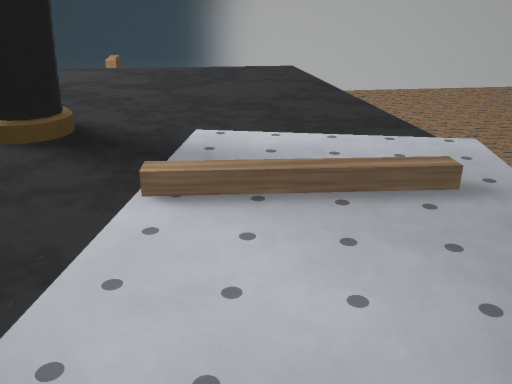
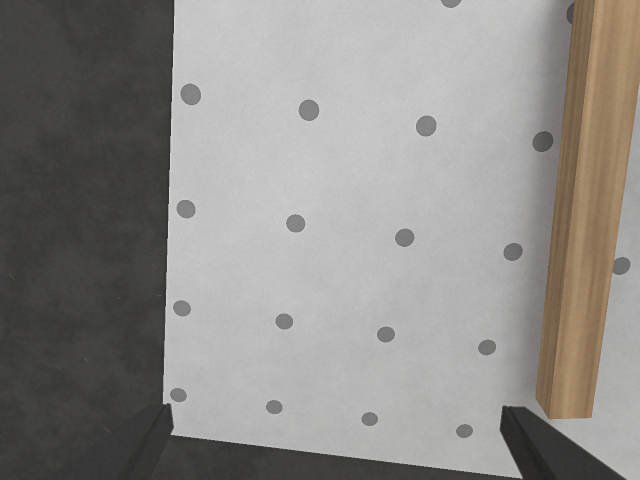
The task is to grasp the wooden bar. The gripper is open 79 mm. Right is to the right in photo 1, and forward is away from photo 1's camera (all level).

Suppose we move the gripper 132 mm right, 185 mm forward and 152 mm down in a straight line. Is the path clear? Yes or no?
No
